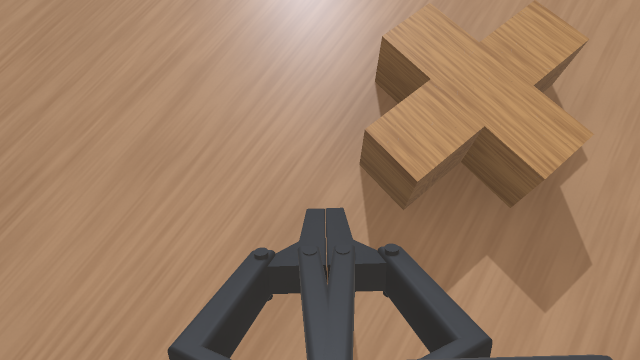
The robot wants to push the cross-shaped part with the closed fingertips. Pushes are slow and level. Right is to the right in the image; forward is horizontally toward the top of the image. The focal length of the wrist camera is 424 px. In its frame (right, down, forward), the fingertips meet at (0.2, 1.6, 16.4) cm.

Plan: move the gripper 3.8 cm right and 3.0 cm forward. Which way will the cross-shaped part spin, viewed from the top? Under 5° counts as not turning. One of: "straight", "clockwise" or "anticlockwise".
straight
